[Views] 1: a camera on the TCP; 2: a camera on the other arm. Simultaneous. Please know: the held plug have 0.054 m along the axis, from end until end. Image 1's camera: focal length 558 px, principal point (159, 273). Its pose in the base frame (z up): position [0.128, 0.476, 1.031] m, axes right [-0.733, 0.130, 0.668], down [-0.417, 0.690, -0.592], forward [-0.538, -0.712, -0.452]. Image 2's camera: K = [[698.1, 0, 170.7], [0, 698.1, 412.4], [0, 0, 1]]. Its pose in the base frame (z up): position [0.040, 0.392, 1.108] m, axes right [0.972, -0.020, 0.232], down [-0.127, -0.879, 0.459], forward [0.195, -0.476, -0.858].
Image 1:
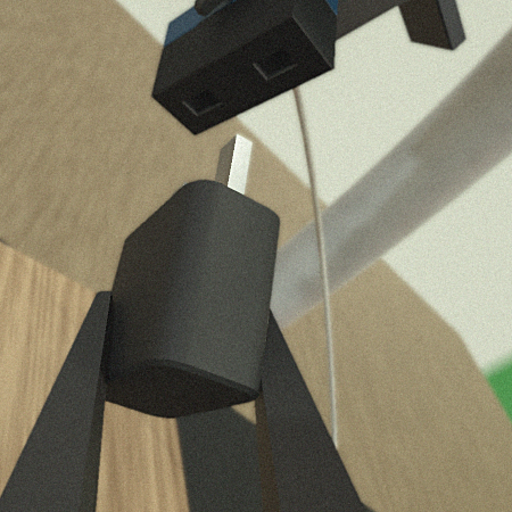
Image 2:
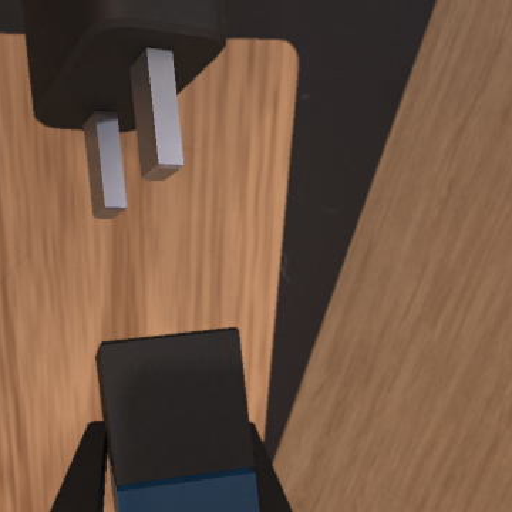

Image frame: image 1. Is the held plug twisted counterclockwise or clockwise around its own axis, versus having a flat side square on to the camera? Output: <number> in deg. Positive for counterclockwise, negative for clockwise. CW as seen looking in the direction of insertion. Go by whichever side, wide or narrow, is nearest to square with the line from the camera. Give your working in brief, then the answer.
Across its leading end, its midline runs from (201, 164) to (216, 171)
Square to the camera, that would run from (200, 166) to (217, 169)
So it's rolled about 25° clockwise
So: -25

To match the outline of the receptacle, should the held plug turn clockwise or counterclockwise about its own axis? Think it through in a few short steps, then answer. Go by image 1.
Across its leading end, its midline runs from (201, 164) to (216, 171)
Matched to the receptacle, that would run from (203, 163) to (214, 173)
So it's rolled about 19° counterclockwise
So: clockwise

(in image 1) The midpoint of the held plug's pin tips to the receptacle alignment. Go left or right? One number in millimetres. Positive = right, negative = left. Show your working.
Leading end at (209, 168), receptacle at (236, 84)
Gap along the axis ≈ 23.9 mm
Pushed straight in, it lands at (221, 92)
Its miss has a component of 13.5 px left
Scale that way ≈ 4.06 px/mm
Offset = 13.5 / 4.06 = 3.3 mm
So: 3.3

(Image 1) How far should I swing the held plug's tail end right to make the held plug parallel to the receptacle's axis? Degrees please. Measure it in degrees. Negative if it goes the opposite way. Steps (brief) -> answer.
Leading end at (209, 168)
50 mm back along its center line: (167, 375)
If it were straight, that would be at (174, 376)
The difference has a component of 7.4 px left
At about 5.25 px/mm, that's 7.4 / 5.25 = 1.4 mm
Its tail end leans asin(1.4 / 50) = 2° that way, so its leading end points right
So: 2

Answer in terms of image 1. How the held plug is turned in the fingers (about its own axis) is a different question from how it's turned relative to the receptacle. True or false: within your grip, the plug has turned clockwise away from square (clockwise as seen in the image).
True

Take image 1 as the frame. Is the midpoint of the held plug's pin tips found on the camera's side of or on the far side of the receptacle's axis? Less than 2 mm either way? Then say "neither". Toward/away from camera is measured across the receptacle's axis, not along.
far side
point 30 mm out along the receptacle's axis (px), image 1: (221, 183)
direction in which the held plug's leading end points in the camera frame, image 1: [0.20, -0.87, 0.44]
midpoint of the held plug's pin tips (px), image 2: (133, 196)
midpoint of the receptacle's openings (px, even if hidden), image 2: (153, 342)
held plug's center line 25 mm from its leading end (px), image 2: (117, 39)
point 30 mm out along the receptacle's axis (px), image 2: (130, 148)
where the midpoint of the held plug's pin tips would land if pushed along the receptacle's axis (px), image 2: (151, 344)
